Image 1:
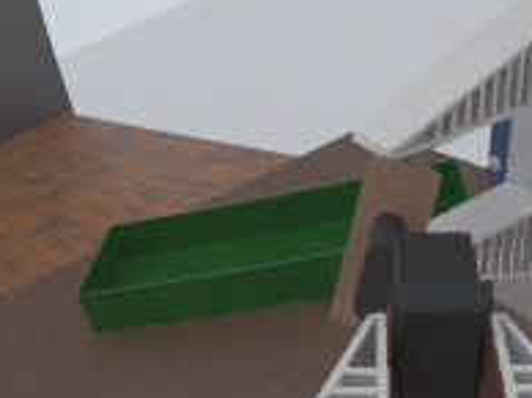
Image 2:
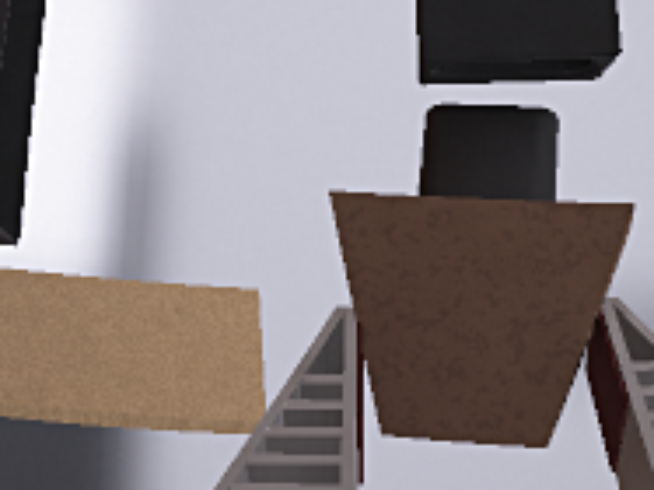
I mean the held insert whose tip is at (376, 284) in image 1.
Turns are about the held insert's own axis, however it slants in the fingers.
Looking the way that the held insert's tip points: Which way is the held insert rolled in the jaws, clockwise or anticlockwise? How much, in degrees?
11° anticlockwise
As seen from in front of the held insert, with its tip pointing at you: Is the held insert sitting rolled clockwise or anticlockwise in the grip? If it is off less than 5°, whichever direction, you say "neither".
clockwise
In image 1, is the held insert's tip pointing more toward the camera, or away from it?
toward
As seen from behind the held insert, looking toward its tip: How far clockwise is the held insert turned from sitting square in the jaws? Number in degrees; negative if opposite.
-11
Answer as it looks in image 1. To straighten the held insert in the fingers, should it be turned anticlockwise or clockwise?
anticlockwise
